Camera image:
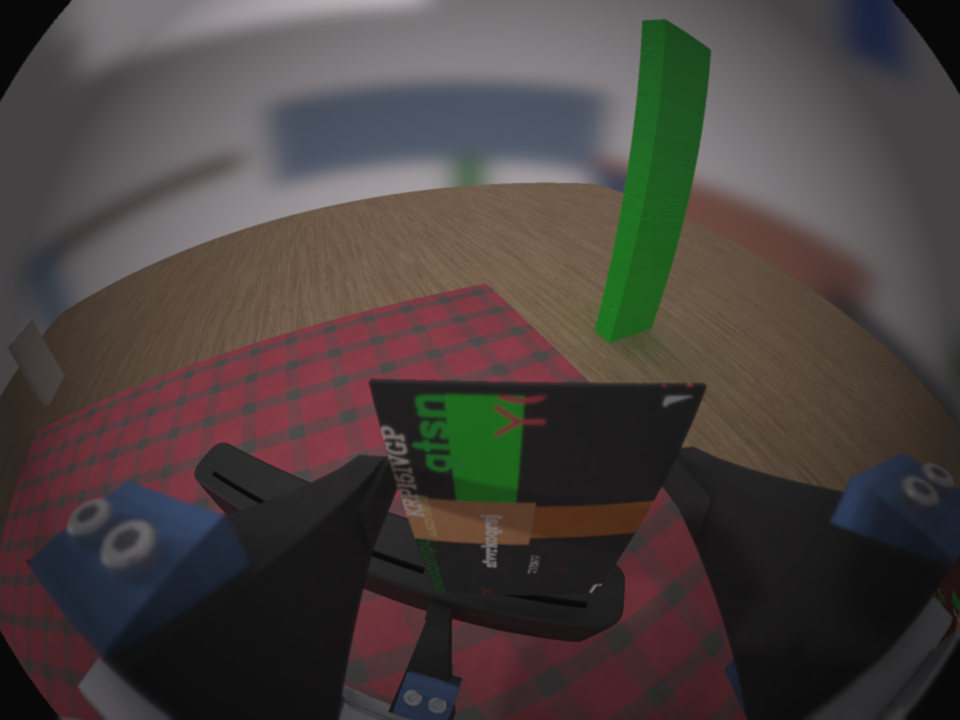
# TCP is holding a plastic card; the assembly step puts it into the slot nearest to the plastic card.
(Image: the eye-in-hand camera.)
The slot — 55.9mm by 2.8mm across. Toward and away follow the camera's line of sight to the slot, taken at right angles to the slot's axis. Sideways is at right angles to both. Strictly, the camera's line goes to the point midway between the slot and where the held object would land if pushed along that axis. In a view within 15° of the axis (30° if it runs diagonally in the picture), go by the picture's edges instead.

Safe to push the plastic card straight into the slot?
No. Swing the plastic card's rear end 5.1° to the right and 2.7° nearer to the camera, pivoting on its tip. Roll it 10.6° clockwise, as seen from its rear end. Shift the plastic card 2 mm to the left and 1 mm further from the camera. Then slide it straight in.

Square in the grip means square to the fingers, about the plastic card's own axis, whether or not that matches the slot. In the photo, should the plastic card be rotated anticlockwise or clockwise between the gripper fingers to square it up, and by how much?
It should be rotated 2.6° anticlockwise between the fingers.

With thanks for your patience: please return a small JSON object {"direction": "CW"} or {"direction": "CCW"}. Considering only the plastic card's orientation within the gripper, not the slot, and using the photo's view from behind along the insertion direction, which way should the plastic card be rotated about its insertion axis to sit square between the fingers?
{"direction": "CCW"}
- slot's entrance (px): (510, 592)
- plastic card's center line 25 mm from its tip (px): (521, 565)
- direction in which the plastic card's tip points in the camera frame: [0.02, 0.85, 0.53]
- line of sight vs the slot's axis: 16.4°
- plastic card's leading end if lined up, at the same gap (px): (512, 588)
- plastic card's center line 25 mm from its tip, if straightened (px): (527, 571)
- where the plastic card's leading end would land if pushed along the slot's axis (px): (514, 598)
